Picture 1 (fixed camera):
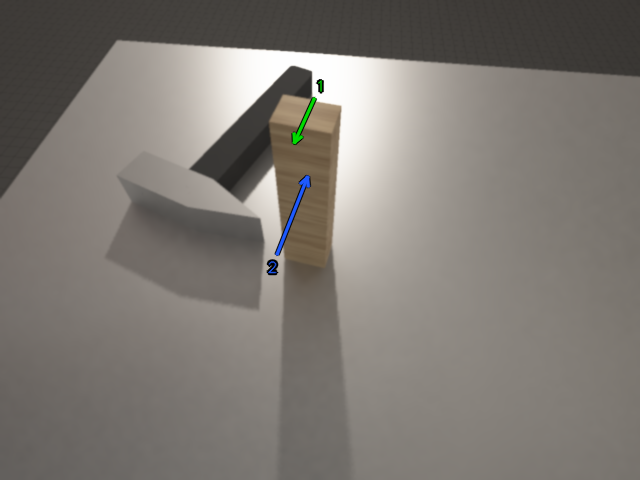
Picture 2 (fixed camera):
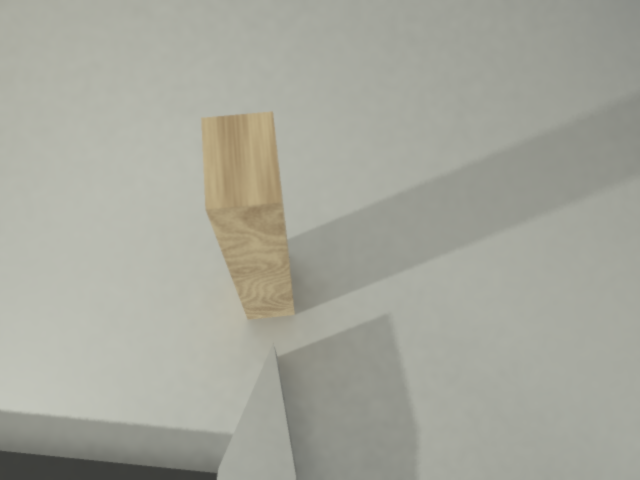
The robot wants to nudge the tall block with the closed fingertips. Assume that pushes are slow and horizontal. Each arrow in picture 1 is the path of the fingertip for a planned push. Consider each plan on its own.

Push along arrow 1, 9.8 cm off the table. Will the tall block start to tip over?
Yes

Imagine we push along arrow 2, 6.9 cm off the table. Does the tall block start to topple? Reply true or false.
true
